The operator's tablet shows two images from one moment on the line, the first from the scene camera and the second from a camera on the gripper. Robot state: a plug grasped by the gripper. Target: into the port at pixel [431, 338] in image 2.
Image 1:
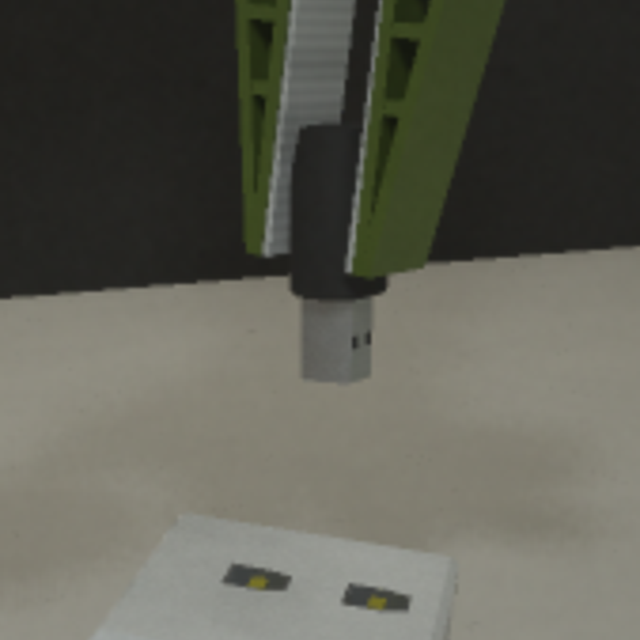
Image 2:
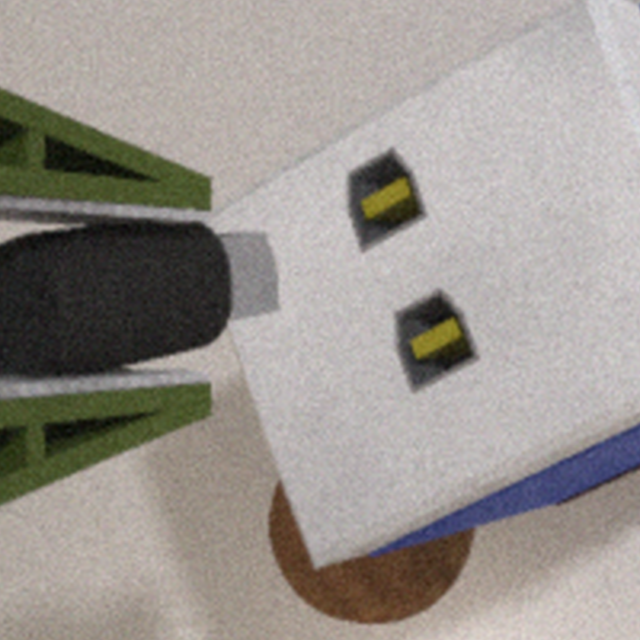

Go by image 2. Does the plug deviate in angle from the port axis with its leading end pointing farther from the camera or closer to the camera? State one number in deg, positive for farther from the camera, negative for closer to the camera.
+2
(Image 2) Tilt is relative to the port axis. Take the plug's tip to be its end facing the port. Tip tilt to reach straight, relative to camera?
2° toward the camera.
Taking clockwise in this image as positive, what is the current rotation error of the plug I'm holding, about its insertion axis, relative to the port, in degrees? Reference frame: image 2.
+24°
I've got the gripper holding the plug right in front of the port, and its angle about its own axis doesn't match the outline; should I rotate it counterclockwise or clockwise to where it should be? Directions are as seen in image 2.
Rotate it 24° counterclockwise.
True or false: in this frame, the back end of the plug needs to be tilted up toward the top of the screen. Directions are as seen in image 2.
True
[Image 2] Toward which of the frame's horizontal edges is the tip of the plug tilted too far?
Toward the top edge
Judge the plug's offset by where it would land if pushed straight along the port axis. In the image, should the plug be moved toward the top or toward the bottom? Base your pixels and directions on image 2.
Bottom
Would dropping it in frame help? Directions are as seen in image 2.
Yes
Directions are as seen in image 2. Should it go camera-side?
Yes.
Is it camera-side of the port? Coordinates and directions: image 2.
No.
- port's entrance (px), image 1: x=257, y=578
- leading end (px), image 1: x=338, y=377
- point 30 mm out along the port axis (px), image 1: x=281, y=376
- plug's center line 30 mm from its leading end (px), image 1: x=340, y=163
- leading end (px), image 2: x=245, y=271
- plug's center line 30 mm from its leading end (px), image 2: x=46, y=306
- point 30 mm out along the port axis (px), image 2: x=279, y=346
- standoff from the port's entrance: 30.8 mm
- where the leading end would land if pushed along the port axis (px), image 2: x=405, y=275
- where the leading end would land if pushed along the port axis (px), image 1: x=312, y=587
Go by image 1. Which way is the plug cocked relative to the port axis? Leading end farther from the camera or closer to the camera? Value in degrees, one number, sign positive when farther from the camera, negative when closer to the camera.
-1
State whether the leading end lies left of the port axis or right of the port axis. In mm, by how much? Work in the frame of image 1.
right, 7.8 mm
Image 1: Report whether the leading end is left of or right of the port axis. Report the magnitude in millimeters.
right, 7.8 mm
